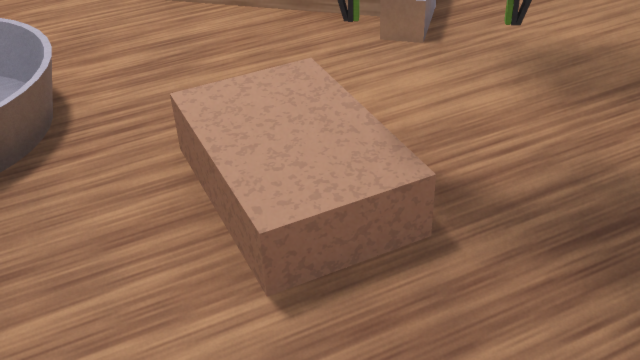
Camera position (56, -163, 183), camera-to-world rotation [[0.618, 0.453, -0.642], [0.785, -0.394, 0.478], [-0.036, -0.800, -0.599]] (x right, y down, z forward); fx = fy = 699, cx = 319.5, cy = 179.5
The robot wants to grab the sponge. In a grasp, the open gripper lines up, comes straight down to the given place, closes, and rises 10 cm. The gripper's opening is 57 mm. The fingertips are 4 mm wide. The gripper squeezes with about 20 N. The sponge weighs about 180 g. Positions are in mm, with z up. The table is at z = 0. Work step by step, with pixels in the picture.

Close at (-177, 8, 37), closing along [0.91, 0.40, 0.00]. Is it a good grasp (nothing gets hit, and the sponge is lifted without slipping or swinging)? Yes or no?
Open fingertips: (257, 45) and (367, 69)
Their height above the table: 37 mm
Way in: clear.
Between the pads: nothing. They close 7 mm short of it.
Answer: No
